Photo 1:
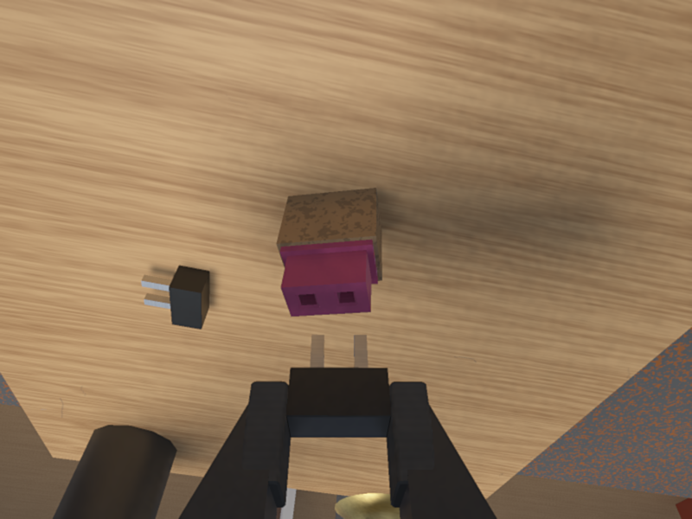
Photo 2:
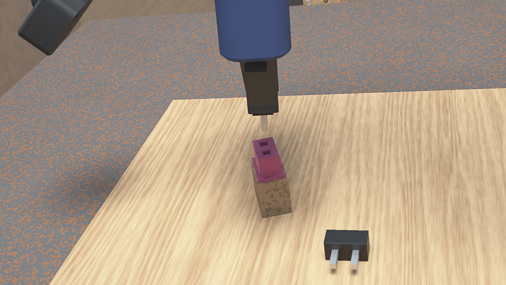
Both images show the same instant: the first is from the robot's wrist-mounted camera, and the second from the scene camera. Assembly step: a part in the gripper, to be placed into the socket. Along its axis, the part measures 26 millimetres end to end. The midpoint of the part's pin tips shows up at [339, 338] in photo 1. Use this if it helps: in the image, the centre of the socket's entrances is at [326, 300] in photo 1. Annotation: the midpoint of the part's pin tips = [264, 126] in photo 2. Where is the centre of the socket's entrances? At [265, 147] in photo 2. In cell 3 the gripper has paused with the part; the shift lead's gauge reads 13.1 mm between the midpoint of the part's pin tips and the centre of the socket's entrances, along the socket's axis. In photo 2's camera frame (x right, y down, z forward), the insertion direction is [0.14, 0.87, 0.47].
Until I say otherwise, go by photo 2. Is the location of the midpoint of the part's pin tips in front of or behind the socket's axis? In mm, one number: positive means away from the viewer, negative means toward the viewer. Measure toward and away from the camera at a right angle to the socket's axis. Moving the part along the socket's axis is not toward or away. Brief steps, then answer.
Photo 2: tip at [264, 126], socket at [265, 147]
Photo 1: tip at [339, 338], socket at [326, 300]
Let g be the gap along the axis, d the offset away from photo 2's camera, and s the offset to the right in photo 2
s ≈ 1.6 mm
In photo 2 it looks 13.7 mm out along the axis: 0.88 g + 0.48 d = 13.7
In photo 1 it looks 4.8 mm across the axis (right is positive): 0.99 d + 0.17 s = 4.8
Solving: g = 13.1 mm, d = 4.6 mm
So: 4.6
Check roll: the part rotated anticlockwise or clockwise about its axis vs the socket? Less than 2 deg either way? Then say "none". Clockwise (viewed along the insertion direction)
Clockwise
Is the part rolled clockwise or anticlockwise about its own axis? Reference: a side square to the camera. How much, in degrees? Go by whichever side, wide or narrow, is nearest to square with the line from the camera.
3 deg clockwise
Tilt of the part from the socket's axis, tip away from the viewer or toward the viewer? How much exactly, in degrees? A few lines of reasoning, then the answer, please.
If it were straight, the part would be seen about 63° from end-on
It's seen about 66° from end-on
Its tail end leans 66 - 63 = 3° away from the viewer, so its tip points toward the viewer
So: 3 deg toward
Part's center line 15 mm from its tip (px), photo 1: [338, 386]
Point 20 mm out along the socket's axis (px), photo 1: [320, 355]
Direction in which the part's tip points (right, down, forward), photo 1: [0.00, -0.73, 0.68]
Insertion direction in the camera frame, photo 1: [0.05, -0.69, 0.72]
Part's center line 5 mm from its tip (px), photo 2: [264, 119]
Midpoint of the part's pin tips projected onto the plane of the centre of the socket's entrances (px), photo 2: [267, 144]
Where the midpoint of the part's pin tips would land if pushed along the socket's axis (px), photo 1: [341, 303]
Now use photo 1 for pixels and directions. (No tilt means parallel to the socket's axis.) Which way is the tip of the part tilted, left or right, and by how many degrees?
Left, 4 degrees
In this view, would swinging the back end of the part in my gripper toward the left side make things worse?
No
